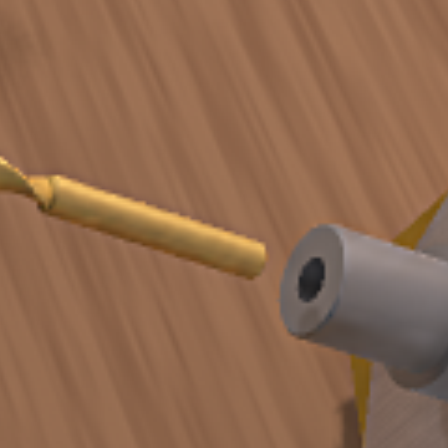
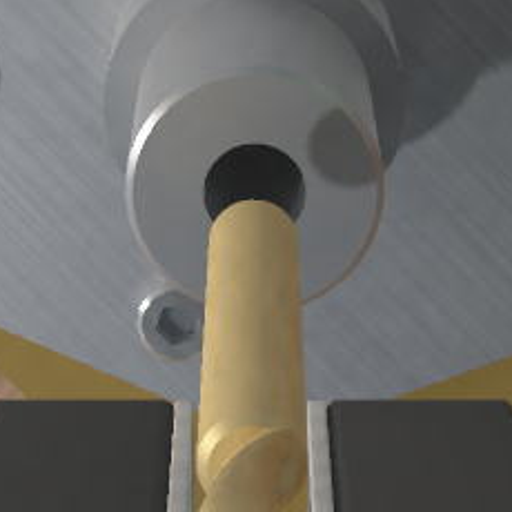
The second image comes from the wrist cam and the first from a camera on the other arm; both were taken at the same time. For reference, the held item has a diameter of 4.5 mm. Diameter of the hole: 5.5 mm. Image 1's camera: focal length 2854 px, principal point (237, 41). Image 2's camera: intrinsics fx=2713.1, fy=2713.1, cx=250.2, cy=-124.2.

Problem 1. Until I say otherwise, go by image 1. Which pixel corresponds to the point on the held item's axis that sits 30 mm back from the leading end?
(32, 188)
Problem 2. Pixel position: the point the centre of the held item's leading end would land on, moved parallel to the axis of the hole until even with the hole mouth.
(311, 279)
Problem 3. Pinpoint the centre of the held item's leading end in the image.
(257, 262)
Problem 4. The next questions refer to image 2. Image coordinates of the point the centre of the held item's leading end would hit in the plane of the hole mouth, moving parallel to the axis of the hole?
(253, 193)
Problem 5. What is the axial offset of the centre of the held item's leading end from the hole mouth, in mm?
7.5 mm
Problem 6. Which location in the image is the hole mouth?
(254, 192)
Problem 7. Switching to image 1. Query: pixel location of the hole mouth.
(311, 279)
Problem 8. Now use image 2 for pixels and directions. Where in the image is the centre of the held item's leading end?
(253, 239)
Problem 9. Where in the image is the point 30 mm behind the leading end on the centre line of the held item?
(252, 486)
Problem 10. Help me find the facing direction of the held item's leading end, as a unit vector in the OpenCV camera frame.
[0.00, -0.19, 0.98]
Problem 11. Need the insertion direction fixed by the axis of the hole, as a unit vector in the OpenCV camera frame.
[0.00, -0.19, 0.98]
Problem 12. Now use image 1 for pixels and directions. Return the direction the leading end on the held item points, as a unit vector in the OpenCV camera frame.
[0.82, 0.30, 0.48]
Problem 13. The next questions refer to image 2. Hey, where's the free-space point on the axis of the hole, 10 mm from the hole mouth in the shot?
(255, 255)
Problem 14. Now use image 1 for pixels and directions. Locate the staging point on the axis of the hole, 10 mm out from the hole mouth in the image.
(239, 256)
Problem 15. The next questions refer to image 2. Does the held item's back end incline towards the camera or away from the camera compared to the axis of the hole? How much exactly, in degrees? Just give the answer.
0°
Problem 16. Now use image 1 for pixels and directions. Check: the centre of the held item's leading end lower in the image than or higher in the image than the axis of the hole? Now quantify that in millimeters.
higher, 0.1 mm
